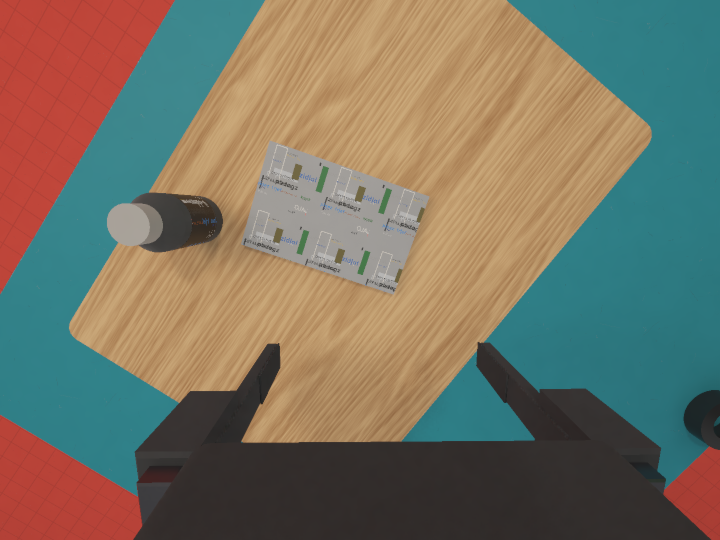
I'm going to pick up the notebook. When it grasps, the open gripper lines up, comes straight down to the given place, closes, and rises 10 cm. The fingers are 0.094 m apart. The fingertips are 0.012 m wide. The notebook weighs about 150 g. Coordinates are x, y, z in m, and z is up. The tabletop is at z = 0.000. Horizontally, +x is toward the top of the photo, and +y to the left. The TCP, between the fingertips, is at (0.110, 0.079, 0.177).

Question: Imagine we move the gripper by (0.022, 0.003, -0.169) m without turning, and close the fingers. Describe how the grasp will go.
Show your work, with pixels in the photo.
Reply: Open fingertips: (315, 257) and (414, 257)
Their height above the table: 0.008 m
Way in: a finger hits the notebook at (315, 264).
Answer: A finger hits the notebook on the way in.

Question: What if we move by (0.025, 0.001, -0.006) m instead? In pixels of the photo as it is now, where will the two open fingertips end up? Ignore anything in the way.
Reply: (279, 299) and (474, 299)

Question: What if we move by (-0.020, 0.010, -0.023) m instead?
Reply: (273, 371) and (442, 371)
